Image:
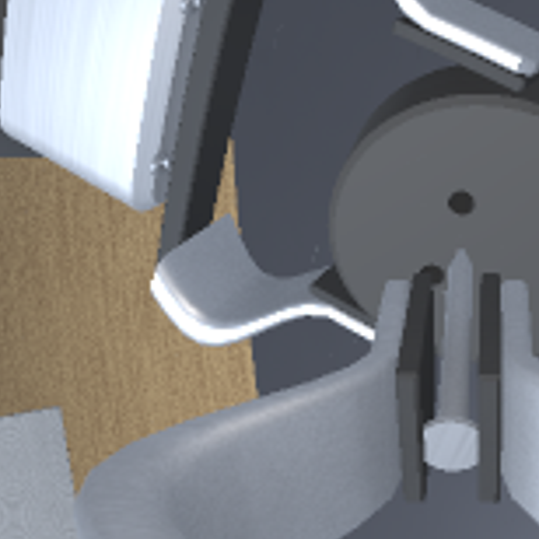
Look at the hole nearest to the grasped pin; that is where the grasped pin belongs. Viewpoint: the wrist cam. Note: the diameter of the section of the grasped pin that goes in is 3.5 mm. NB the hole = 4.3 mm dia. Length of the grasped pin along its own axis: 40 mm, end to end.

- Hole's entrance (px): (461, 203)
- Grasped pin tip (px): (462, 249)
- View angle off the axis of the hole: 29 deg
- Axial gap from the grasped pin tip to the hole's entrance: 11.6 mm
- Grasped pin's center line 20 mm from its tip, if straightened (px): (449, 330)
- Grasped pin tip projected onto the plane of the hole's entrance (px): (468, 212)
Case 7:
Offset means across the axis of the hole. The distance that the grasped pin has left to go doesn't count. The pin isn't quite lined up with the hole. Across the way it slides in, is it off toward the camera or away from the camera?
away
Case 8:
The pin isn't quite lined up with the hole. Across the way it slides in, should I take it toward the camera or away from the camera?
toward
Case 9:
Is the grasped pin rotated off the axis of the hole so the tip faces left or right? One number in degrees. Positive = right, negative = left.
-3
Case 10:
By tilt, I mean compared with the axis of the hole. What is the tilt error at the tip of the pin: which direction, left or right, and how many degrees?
Left, 3°
